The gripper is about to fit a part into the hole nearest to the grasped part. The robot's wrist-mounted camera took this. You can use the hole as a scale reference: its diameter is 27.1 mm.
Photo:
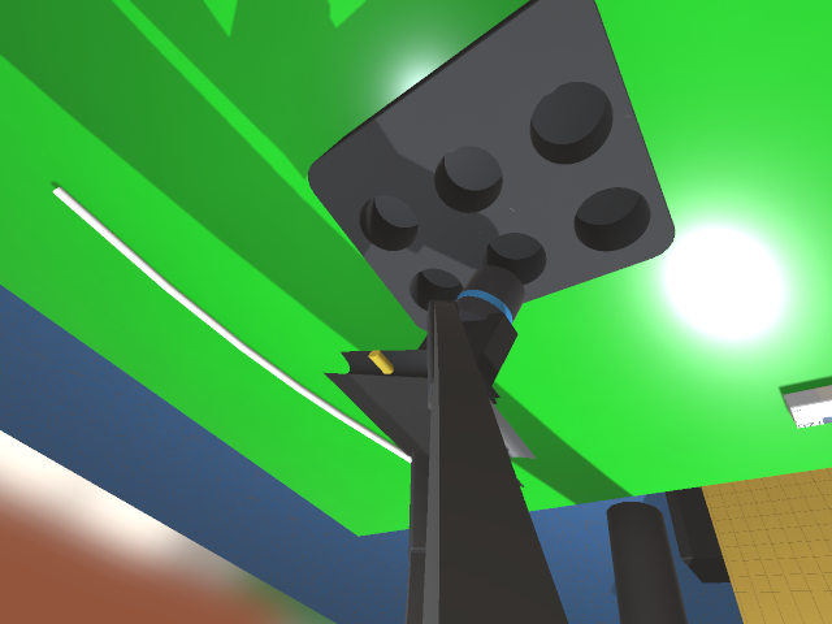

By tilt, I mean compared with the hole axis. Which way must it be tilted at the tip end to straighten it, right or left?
left
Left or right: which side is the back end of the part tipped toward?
Left
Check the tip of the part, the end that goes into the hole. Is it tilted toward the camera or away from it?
Toward the camera
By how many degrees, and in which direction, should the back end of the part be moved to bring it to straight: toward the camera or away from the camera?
11.9°, toward the camera
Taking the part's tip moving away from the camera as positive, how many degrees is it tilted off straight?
-11.9°
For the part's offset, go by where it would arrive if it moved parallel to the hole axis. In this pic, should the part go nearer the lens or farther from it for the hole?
Nearer
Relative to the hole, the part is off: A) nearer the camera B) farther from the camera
B
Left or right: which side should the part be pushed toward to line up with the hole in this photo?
right
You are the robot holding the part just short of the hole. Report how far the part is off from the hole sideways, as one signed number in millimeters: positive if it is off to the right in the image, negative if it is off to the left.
-5.1 mm
